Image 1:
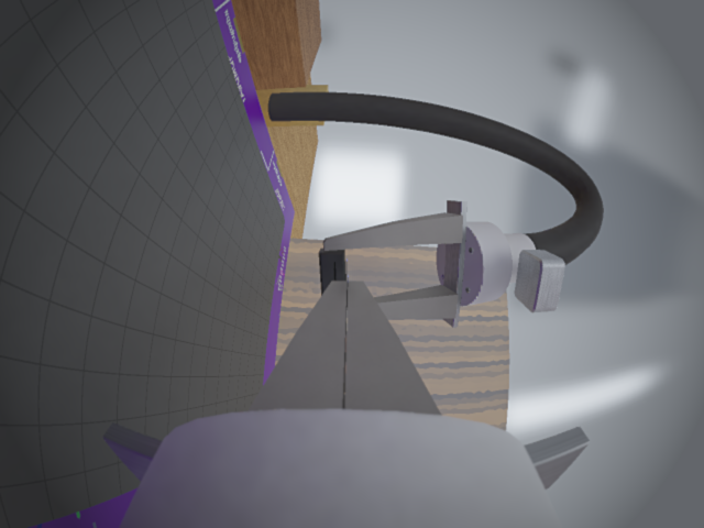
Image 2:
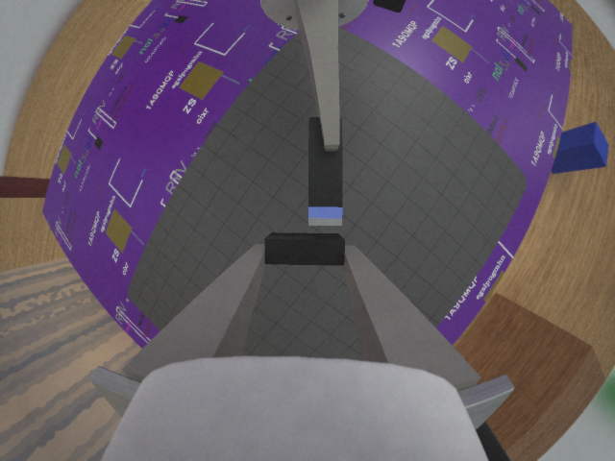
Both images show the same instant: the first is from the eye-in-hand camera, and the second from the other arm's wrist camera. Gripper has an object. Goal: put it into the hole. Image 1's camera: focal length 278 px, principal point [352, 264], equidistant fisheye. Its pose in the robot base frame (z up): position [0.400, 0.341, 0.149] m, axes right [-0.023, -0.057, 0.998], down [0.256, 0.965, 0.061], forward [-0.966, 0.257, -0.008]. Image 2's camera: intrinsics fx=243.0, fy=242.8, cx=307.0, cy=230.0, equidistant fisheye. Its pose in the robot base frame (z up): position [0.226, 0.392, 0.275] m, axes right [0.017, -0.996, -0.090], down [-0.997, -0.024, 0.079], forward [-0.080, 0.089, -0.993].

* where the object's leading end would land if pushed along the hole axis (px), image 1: [347, 267]
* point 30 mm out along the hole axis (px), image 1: [332, 290]
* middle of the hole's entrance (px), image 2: [314, 235]
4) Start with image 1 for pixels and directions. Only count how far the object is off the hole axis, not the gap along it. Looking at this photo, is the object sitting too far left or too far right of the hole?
It's sitting too far right.
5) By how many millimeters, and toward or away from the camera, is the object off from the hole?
7 mm toward the camera.
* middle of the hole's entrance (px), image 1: [335, 275]
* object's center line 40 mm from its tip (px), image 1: [347, 291]
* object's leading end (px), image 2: [325, 225]
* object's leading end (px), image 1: [347, 270]
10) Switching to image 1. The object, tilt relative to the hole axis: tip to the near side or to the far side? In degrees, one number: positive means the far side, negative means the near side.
-0.5
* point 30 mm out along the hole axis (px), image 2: [315, 183]
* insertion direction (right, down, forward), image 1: [0.00, -0.26, 0.97]
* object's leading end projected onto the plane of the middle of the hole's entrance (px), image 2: [325, 237]
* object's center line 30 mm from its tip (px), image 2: [325, 169]
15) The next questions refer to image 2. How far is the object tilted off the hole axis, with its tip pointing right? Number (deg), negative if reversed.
0.6
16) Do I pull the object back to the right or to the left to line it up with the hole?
left
